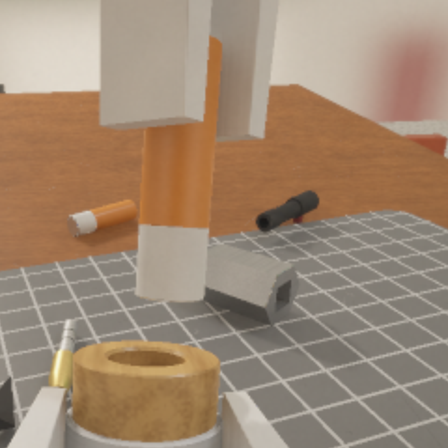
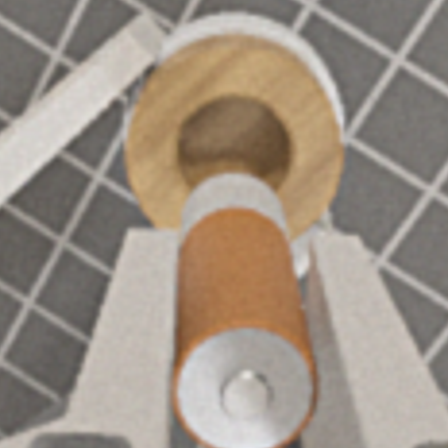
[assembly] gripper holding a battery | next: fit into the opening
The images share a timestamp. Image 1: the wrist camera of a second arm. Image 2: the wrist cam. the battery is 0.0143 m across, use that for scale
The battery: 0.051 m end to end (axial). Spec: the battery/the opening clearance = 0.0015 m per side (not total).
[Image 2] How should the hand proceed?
Move the battery 5.9 mm to the near side. Then push it straight in.
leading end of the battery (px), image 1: (169, 297)
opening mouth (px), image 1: (146, 355)
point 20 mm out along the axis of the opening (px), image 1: (150, 265)
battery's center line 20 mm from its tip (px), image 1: (175, 200)
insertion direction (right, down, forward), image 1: [-0.04, 0.98, 0.18]
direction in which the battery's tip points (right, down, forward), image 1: [-0.06, 0.98, 0.17]
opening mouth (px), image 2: (234, 155)
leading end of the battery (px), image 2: (232, 222)
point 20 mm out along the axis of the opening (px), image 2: (236, 194)
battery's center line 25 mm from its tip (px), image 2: (237, 292)
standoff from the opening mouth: 13.7 mm
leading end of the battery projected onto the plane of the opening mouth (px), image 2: (231, 193)
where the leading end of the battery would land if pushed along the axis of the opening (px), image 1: (166, 361)
